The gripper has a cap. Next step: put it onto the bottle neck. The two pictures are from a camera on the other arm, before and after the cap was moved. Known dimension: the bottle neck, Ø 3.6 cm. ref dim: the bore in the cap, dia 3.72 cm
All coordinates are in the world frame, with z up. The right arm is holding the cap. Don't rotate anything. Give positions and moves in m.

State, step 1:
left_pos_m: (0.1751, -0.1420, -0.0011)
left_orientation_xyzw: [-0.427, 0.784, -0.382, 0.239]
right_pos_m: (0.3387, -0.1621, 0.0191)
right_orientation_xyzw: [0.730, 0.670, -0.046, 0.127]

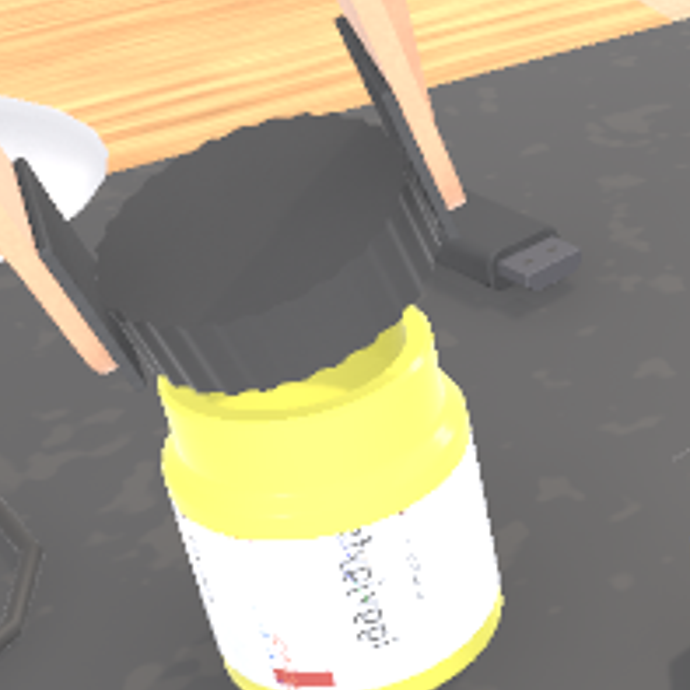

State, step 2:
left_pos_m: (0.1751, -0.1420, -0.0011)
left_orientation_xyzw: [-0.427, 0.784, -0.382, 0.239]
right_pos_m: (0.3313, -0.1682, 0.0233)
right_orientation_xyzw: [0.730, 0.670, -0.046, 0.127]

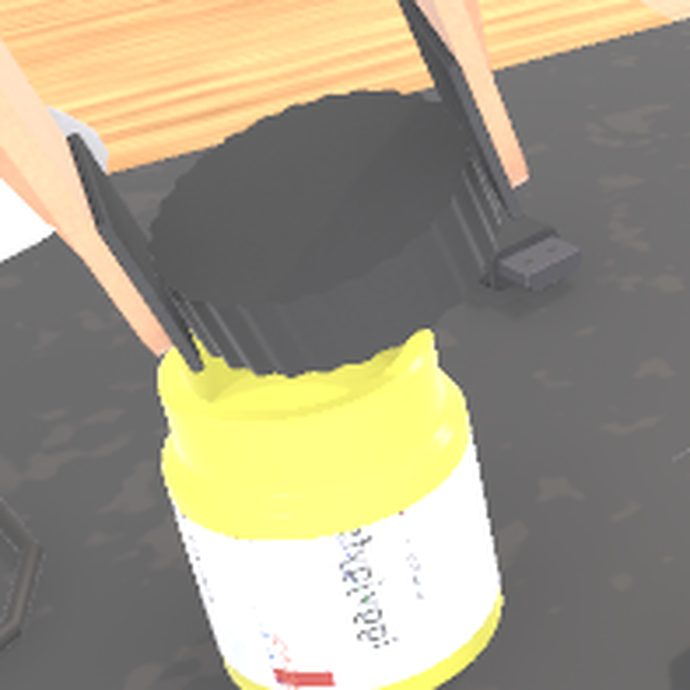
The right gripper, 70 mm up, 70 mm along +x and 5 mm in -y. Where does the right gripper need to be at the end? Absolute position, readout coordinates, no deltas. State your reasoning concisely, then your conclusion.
Now at (0.3313, -0.1682, 0.0233)
Move by (0.0700, -0.0050, 0.0700)
x: 0.3313 + 0.0700 = 0.4013
y: -0.1682 - 0.0050 = -0.1732
z: 0.0233 + 0.0700 = 0.0933
Answer: (0.4013, -0.1732, 0.0933)

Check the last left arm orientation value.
[-0.427, 0.784, -0.382, 0.239]
